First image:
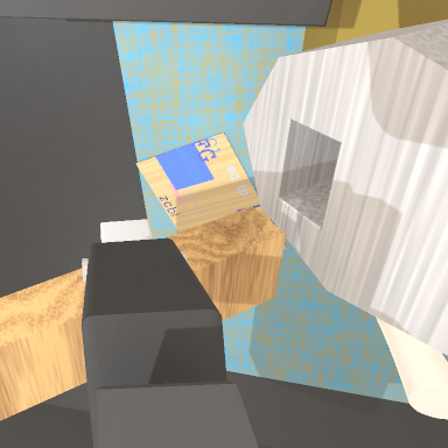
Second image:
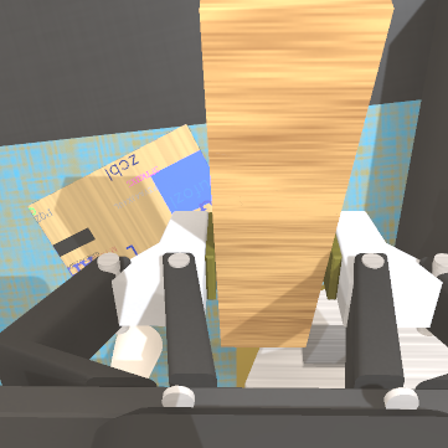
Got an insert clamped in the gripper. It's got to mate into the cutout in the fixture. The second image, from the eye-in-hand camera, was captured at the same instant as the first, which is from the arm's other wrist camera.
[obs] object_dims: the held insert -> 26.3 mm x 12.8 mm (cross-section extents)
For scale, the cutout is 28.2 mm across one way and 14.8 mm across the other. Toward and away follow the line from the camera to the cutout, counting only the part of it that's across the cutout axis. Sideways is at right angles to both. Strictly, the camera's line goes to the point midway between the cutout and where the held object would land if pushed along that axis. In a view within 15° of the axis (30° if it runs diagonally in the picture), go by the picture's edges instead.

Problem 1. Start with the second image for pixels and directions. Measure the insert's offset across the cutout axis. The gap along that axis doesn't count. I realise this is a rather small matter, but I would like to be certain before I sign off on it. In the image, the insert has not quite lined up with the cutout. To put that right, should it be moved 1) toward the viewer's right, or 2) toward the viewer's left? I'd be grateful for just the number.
1
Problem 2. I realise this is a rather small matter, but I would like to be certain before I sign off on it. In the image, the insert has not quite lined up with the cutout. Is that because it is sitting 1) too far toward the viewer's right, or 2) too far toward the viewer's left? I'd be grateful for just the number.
2
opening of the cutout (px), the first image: (304, 173)
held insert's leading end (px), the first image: (263, 251)
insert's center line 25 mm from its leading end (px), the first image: (194, 279)
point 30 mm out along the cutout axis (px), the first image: (215, 205)
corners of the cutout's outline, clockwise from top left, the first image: (289, 119), (339, 143), (320, 228), (277, 197)
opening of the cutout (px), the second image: (344, 344)
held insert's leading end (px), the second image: (262, 328)
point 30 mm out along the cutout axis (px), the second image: (362, 302)
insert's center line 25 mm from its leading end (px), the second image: (266, 289)
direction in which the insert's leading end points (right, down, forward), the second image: [0.02, 0.60, 0.80]
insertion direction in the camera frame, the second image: [0.02, 0.60, 0.80]
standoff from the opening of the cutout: 9.6 mm
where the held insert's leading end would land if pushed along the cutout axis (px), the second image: (261, 340)
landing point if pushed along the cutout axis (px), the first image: (287, 241)
